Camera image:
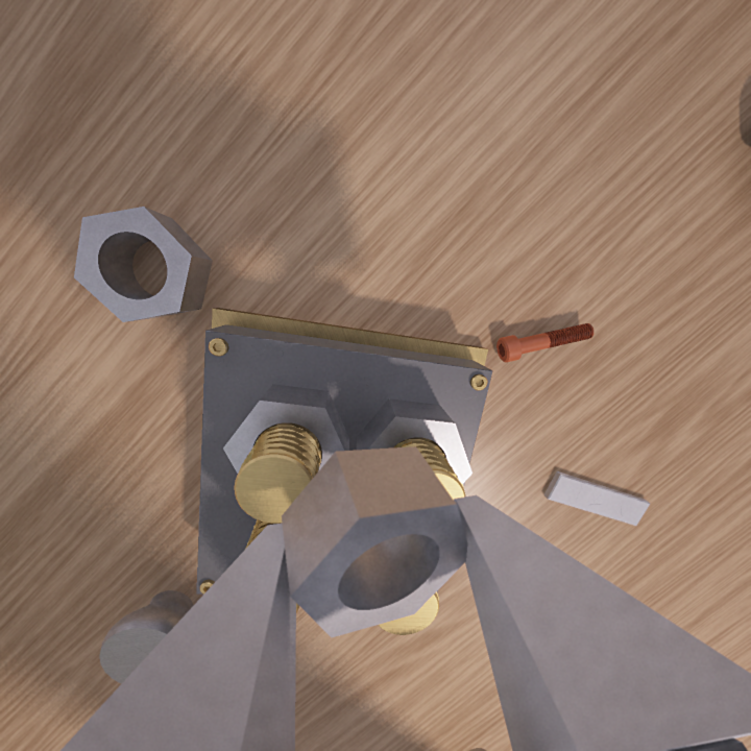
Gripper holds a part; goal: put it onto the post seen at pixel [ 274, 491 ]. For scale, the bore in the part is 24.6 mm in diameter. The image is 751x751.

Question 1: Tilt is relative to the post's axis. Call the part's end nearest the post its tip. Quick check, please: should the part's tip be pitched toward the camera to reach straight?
No
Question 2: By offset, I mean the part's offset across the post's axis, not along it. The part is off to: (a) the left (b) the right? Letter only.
b
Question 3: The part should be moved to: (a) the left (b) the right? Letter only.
a
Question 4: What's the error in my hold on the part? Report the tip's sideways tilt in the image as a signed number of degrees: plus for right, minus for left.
-17°
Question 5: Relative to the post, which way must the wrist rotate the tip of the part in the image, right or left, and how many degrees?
Right, 17 degrees
